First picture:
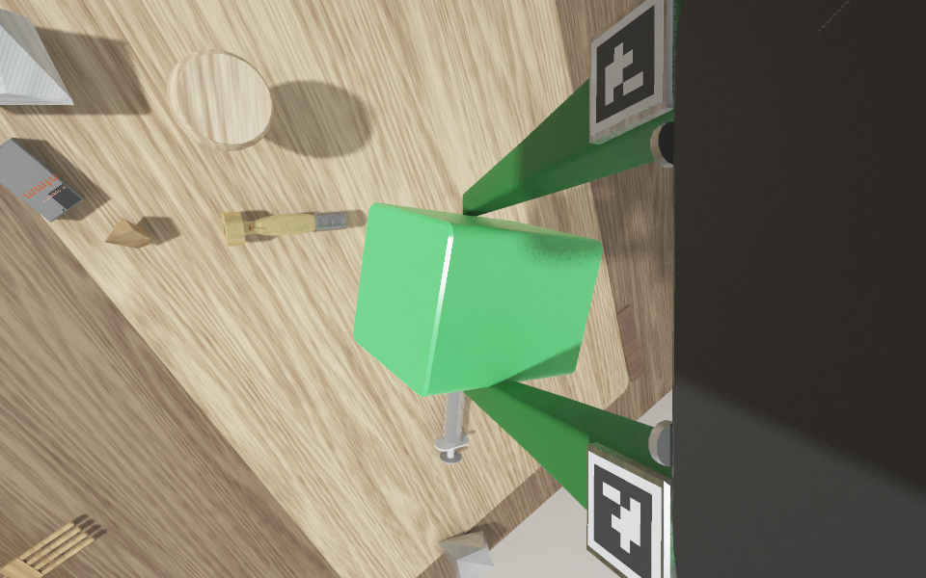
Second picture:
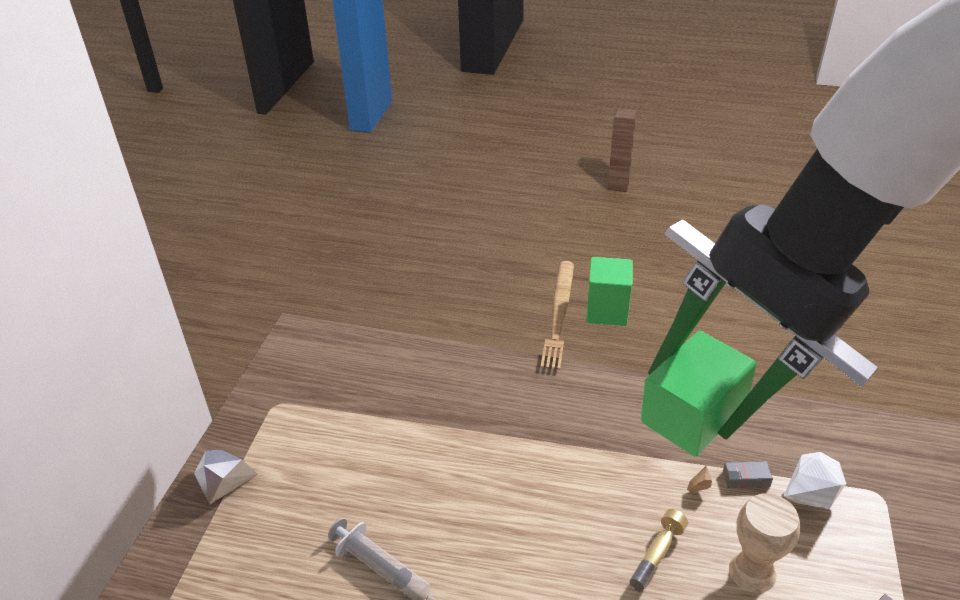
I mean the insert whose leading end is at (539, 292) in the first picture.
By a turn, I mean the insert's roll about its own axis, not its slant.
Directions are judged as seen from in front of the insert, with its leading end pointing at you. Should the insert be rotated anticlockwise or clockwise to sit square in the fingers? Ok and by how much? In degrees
15 deg clockwise

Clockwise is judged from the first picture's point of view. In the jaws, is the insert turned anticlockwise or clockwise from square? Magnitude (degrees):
15 deg clockwise

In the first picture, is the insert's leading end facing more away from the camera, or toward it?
away

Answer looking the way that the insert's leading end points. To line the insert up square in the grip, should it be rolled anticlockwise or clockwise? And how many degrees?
15 deg anticlockwise
